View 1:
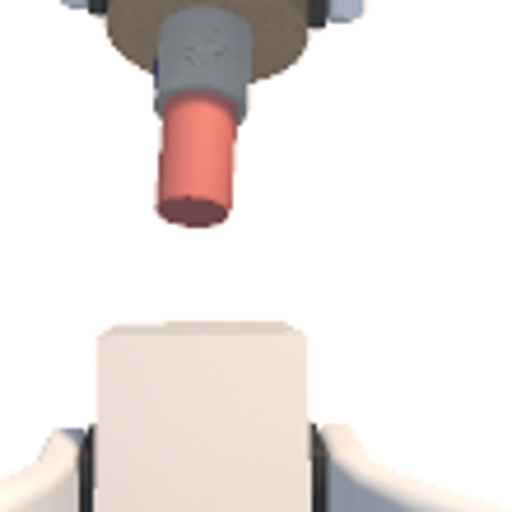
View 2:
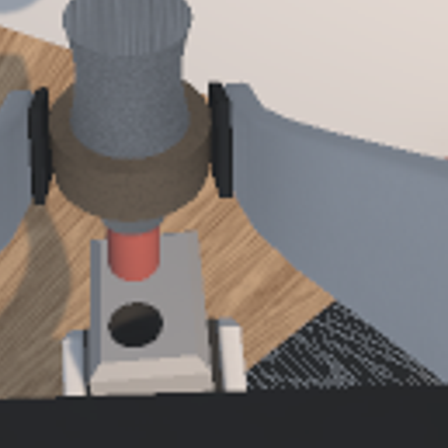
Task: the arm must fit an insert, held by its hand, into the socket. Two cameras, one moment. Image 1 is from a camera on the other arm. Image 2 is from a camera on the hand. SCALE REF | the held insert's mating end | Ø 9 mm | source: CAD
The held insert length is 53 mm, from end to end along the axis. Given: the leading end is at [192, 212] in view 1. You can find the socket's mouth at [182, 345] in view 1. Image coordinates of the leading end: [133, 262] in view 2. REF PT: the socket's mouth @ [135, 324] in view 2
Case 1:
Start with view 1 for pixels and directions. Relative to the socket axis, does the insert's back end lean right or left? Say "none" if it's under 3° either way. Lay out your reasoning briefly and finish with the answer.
Leading end at [192, 212]
20 mm back along its center line: [204, 62]
If it were straight, that would be at [190, 61]
The difference has a component of 13.7 px right
At about 8.23 px/mm, that's 13.7 / 8.23 = 1.7 mm
Its back end leans asin(1.7 / 20) = 5° that way, so its leading end points left
So: Right

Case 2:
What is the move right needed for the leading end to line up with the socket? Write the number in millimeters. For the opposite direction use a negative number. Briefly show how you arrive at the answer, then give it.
Leading end at [192, 212], socket at [182, 345]
Gap along the axis ≈ 16.7 mm
Pushed straight in, it lands at [194, 347]
Its miss has a component of 12.0 px right
Scale that way ≈ 8.79 px/mm
Offset = 12.0 / 8.79 = 1.4 mm
So: -1.4

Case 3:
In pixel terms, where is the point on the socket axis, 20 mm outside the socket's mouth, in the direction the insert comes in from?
[180, 184]

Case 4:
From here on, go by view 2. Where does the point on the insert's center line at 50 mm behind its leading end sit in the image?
[127, 33]

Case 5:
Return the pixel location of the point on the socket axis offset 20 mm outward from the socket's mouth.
[124, 255]

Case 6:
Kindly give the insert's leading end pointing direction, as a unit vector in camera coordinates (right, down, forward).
[0.02, 0.75, 0.66]

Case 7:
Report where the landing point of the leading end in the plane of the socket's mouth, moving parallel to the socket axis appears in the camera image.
[142, 320]
